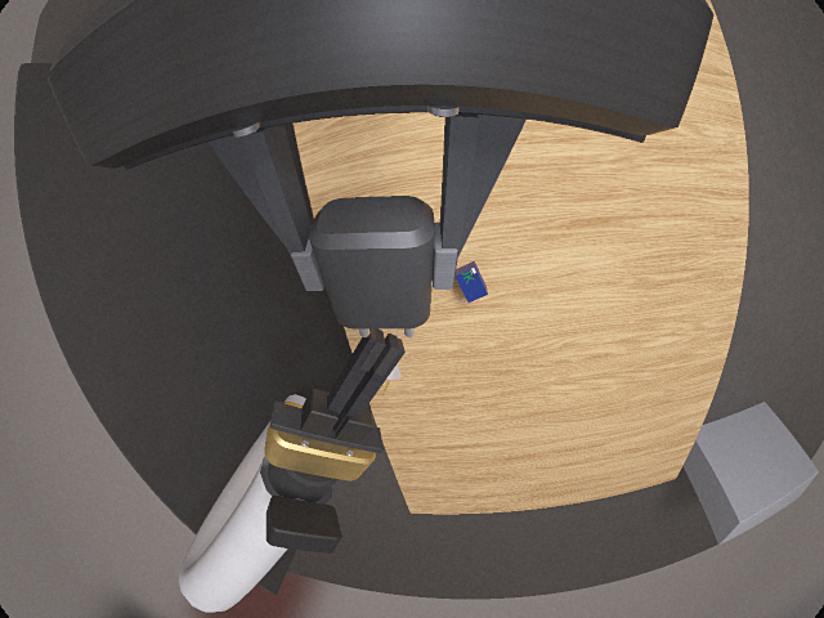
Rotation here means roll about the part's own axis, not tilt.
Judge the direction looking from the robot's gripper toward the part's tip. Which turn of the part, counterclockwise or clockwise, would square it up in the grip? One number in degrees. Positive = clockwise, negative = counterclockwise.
0
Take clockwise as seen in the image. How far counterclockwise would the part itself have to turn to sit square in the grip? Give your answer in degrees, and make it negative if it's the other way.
0
